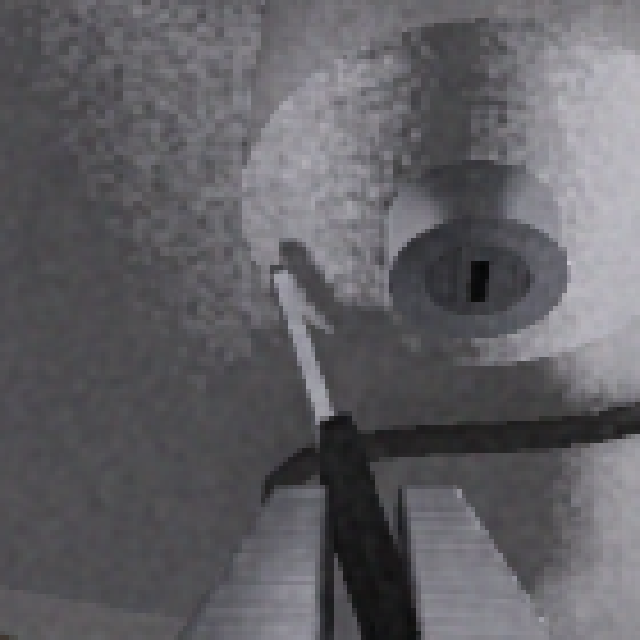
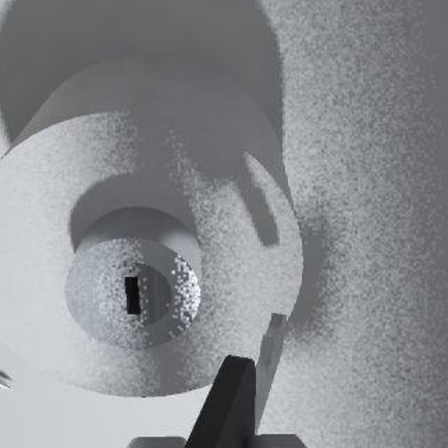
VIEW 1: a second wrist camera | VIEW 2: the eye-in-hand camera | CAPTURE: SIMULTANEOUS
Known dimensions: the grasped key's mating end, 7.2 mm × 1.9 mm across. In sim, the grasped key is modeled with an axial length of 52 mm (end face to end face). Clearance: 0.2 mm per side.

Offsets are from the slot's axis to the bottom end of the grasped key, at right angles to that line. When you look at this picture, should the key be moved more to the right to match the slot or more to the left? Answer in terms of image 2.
left
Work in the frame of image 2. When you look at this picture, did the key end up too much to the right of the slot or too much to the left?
right
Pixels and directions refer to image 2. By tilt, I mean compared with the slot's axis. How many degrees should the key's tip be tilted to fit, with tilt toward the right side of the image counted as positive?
-17°
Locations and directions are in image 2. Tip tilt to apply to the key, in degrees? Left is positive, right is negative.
+17°
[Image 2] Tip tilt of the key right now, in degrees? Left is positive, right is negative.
-17°
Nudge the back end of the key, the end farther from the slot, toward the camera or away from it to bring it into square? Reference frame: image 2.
Away from it
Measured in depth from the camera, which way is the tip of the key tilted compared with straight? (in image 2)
Away from the camera
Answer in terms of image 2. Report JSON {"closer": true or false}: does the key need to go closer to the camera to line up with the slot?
{"closer": true}
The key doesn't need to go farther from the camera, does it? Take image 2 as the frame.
No, it doesn't.
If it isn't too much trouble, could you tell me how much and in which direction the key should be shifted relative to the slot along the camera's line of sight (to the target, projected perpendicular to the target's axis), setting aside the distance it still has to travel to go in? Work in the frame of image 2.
2.9 mm toward the camera
